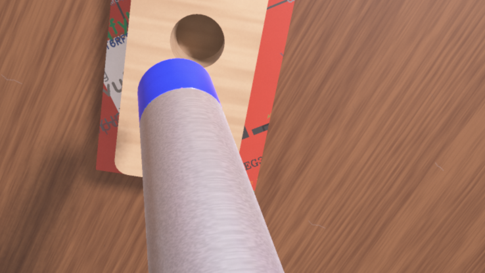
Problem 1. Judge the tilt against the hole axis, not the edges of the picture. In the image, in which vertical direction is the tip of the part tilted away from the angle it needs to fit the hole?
Up
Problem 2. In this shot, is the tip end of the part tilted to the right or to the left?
It's tilted to the left.
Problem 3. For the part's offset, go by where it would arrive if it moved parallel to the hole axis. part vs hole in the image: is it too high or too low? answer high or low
low
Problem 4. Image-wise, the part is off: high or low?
Low
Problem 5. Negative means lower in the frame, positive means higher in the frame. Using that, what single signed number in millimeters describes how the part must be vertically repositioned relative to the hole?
+5.6 mm
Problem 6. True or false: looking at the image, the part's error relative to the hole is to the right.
False
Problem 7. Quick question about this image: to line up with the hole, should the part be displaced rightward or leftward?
It should be displaced rightward.
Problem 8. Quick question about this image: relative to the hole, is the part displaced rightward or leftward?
It's displaced leftward.
